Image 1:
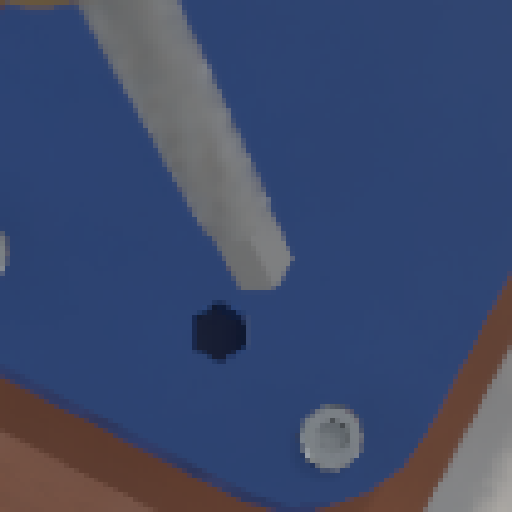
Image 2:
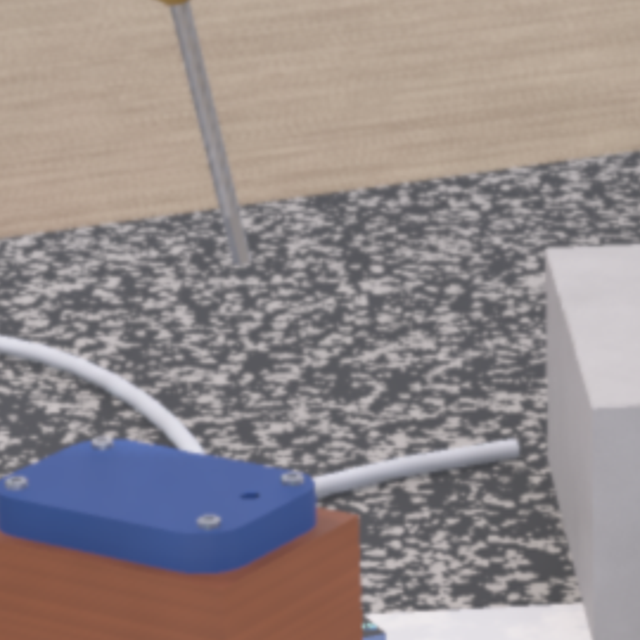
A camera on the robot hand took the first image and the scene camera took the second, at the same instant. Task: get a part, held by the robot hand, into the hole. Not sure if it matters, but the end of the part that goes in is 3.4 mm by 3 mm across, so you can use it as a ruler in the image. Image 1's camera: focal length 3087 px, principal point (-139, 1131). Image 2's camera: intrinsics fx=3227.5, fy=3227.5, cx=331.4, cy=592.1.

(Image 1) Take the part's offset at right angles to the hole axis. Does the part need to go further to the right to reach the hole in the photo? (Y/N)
Y
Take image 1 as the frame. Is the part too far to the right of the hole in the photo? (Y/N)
N
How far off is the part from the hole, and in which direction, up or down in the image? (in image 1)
1.2 mm down
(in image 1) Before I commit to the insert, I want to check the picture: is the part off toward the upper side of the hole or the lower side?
It's off toward the lower side in the picture.
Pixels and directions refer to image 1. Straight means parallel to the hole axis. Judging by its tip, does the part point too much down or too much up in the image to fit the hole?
down
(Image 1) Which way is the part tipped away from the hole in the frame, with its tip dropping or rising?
dropping
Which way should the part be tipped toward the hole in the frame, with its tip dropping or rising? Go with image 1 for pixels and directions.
rising
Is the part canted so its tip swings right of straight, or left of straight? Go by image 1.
Right
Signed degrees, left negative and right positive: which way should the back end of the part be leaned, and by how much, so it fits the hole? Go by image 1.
+13.9°
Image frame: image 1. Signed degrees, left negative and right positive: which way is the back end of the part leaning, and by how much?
-13.9°
